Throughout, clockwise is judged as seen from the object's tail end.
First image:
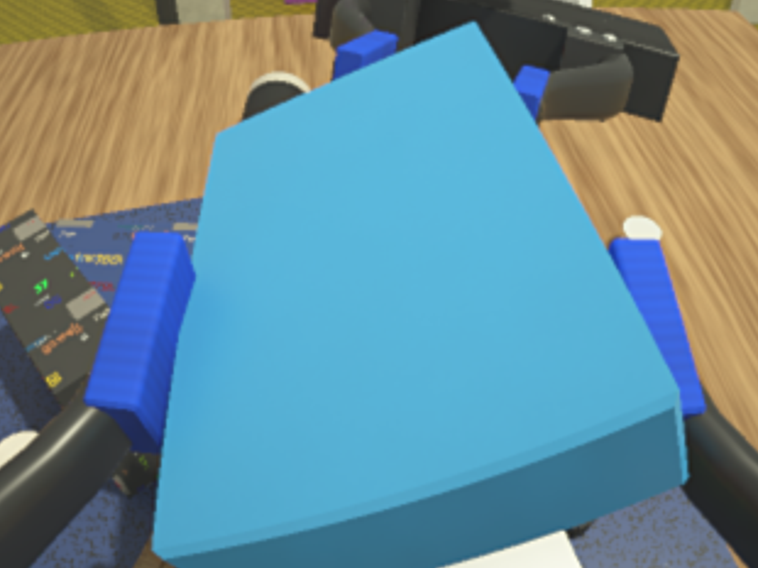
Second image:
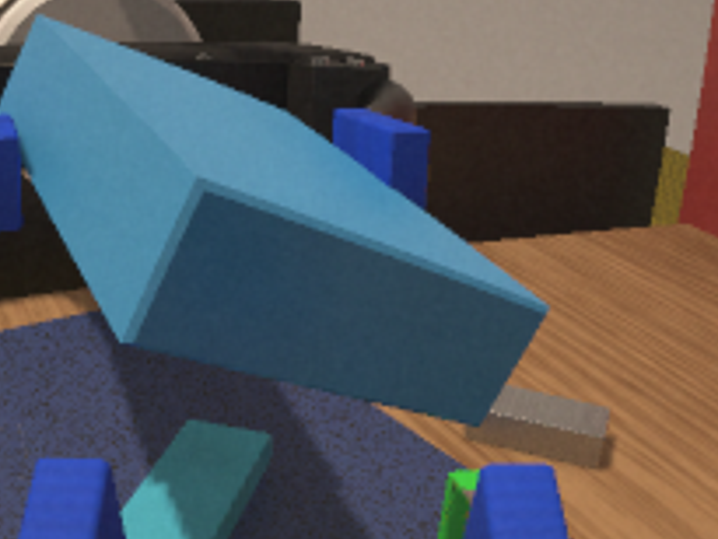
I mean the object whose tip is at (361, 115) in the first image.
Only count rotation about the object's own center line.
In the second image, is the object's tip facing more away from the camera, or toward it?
toward

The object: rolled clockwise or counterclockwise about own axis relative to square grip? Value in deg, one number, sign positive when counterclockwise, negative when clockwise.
23

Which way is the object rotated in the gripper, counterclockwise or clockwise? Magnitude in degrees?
23° counterclockwise
